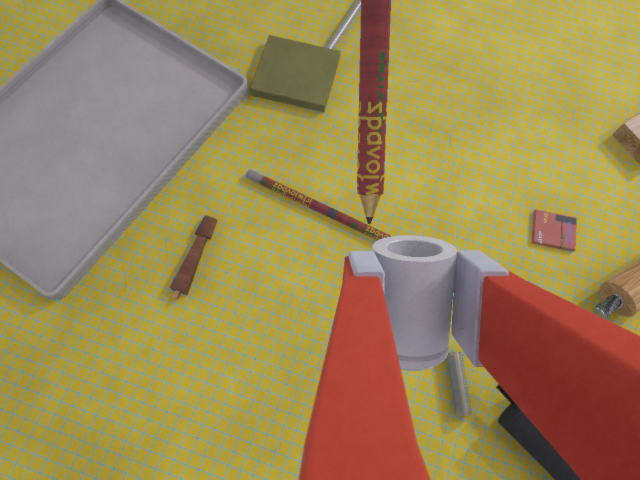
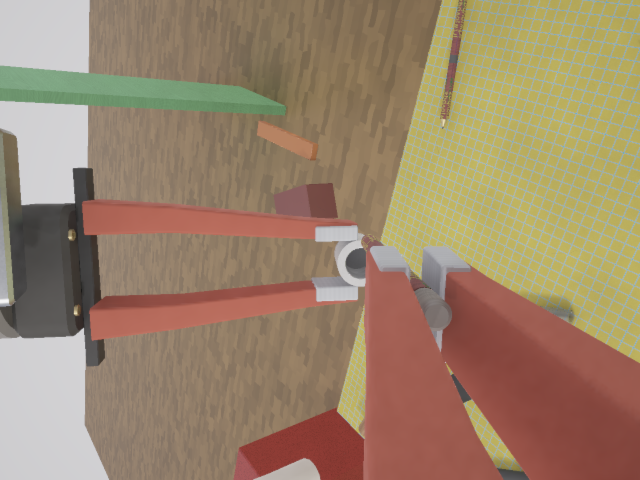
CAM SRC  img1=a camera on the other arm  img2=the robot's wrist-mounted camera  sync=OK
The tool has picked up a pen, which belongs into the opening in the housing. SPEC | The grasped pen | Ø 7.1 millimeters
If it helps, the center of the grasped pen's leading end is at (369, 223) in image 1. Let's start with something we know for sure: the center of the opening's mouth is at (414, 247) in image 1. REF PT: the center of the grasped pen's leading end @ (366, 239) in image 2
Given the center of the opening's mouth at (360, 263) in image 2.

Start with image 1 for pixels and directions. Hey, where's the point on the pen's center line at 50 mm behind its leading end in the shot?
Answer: (375, 24)
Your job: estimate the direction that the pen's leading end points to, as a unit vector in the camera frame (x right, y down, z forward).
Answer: [0.00, 0.95, 0.30]
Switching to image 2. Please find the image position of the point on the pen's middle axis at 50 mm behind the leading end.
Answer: (382, 256)
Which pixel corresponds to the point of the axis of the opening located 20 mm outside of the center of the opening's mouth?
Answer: (365, 271)
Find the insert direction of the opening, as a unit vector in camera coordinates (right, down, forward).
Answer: [-0.02, -0.13, 0.99]
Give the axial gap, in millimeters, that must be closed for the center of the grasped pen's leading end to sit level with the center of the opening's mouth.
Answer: 6 mm
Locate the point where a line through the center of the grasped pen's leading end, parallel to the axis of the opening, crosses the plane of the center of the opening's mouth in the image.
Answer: (365, 238)
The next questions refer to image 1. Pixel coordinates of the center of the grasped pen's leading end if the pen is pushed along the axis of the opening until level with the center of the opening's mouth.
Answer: (368, 245)
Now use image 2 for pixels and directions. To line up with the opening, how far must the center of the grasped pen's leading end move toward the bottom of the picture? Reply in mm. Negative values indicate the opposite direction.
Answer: +12
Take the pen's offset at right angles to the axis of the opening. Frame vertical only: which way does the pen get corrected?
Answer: Toward the bottom
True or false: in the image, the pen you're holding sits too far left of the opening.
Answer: False
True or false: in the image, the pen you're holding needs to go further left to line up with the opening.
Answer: True
